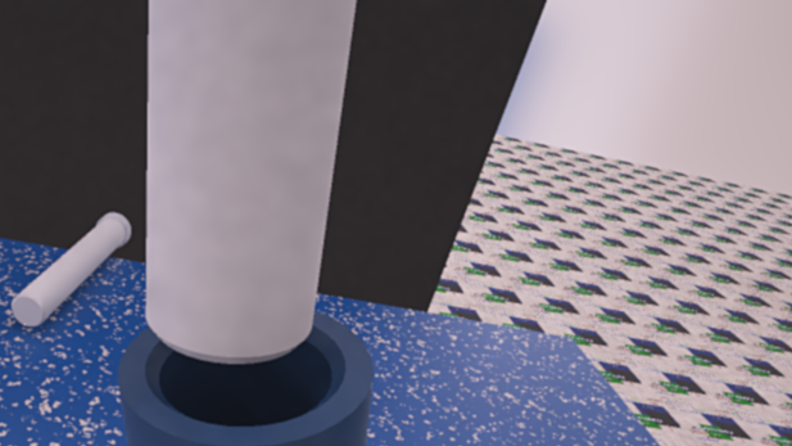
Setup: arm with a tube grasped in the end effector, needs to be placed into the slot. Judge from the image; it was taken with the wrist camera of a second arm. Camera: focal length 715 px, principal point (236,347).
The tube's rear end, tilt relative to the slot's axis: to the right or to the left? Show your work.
Tip at (228,326)
20 mm back along its center line: (245,89)
If it were straight, that would be at (219,93)
The difference has a component of 26.4 px to the right
At about 13.47 px/mm, that's 26.4 / 13.47 = 2.0 mm
Its rear end leans asin(2.0 / 20) = 6° that way, so its tip points to the left
Final answer: Right
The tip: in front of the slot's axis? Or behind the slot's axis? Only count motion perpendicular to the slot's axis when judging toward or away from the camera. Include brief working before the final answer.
Tip at (228,326), slot at (245,362)
Gap along the axis ≈ 2.7 mm
Pushed straight in, it lands at (229,350)
Its miss has a component of 12.1 px away from the viewer
Scale that way ≈ 6.28 px/mm
Offset = 12.1 / 6.28 = 1.9 mm
Final answer: Behind
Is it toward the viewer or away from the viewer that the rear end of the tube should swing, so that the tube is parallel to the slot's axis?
Toward
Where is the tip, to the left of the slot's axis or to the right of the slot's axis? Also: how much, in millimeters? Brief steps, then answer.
Tip at (228,326), slot at (245,362)
Gap along the axis ≈ 2.7 mm
Pushed straight in, it lands at (229,350)
Its miss has a component of 15.1 px to the left
Scale that way ≈ 11.16 px/mm
Offset = 15.1 / 11.16 = 1.4 mm
Final answer: 1.4 mm left
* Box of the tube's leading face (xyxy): [154, 294, 302, 363]
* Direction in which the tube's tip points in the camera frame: [-0.07, 0.87, 0.48]
